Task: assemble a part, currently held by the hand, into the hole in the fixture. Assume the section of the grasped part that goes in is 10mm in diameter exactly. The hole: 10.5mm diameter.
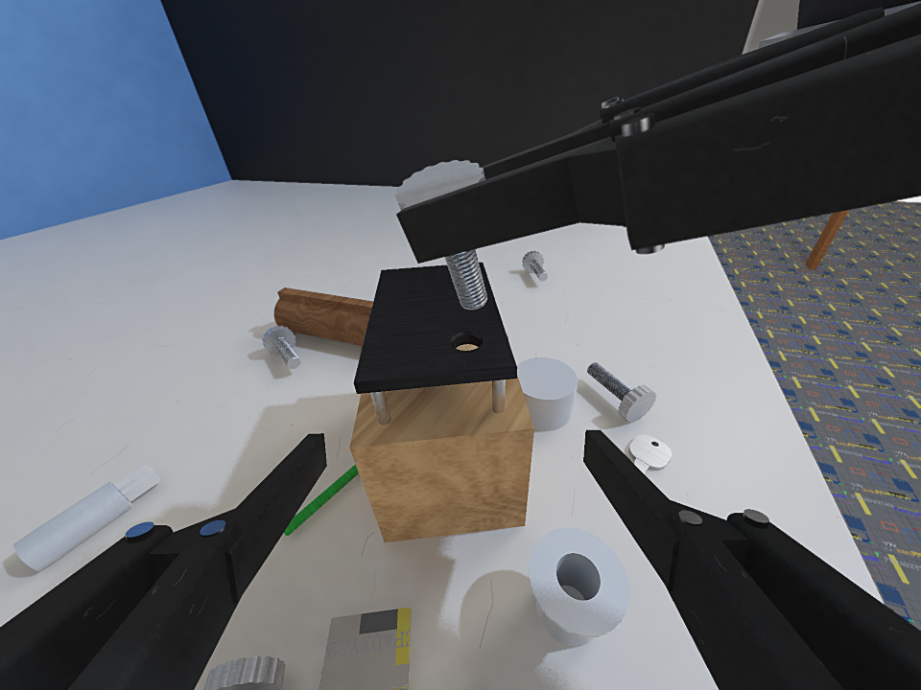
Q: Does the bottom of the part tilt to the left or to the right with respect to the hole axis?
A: Right
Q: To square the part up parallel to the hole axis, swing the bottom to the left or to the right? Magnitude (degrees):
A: Left, 11°
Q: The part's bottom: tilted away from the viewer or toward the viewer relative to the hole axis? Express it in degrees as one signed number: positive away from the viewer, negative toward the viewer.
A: 14
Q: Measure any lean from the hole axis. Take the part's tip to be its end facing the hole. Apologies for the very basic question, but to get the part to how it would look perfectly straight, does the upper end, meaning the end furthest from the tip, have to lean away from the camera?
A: Yes
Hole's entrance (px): (466, 340)
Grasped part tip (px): (473, 300)
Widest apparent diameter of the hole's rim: 27 px
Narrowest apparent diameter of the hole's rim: 16 px
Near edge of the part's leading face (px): (475, 310)
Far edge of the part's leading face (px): (472, 291)
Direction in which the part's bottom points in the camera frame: [0.23, 0.63, 0.74]
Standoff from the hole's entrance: 17.5 mm
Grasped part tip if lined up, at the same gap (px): (464, 300)
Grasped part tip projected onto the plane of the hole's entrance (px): (475, 341)
